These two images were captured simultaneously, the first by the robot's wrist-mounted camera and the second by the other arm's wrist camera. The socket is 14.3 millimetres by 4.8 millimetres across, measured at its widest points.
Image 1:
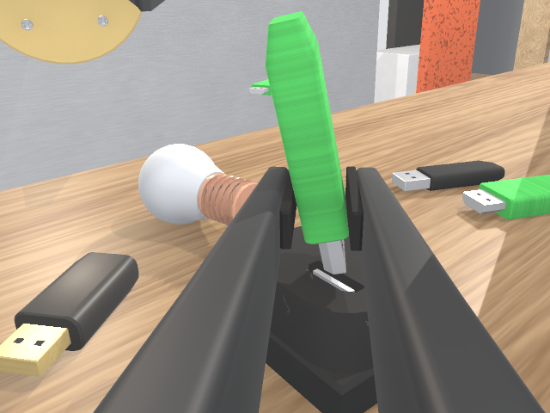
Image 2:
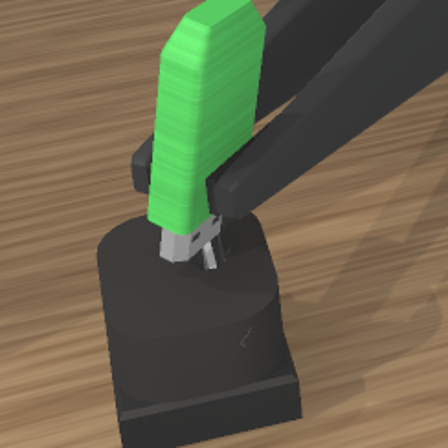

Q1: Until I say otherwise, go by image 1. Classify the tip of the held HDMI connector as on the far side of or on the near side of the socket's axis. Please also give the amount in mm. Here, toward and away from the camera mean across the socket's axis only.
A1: 3.4 mm to the far side
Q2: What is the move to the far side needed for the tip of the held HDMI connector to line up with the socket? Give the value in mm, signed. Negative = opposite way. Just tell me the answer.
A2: -3.4
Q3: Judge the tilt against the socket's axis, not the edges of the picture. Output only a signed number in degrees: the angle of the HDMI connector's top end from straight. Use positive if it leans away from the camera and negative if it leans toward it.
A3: -3
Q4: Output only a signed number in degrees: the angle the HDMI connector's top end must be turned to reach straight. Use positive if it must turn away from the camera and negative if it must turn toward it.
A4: 3
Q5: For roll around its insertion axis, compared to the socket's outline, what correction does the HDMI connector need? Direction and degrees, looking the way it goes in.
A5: Counterclockwise 43°
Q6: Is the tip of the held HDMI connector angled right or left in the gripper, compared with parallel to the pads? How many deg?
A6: 11 degrees right
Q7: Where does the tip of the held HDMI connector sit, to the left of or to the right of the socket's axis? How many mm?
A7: 0.2 mm right
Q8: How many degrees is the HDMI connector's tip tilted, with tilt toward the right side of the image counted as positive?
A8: 11°
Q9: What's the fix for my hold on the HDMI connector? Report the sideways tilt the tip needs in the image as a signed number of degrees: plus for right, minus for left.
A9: -11°
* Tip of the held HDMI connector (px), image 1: (334, 256)
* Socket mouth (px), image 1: (333, 276)
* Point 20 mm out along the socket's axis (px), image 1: (335, 187)
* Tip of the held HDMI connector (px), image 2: (193, 242)
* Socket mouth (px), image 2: (207, 245)
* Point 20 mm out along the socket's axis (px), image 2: (195, 152)
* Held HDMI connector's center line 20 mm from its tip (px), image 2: (203, 151)
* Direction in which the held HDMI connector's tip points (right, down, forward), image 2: [-0.17, 0.86, 0.48]
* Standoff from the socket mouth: 2.9 mm
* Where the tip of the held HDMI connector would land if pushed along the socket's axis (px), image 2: (195, 255)
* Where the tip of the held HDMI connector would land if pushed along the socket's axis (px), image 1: (334, 268)
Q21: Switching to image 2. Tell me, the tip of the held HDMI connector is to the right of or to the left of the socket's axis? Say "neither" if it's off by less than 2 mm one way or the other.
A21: Left
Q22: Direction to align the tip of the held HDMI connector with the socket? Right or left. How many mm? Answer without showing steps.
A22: 2.4 mm right
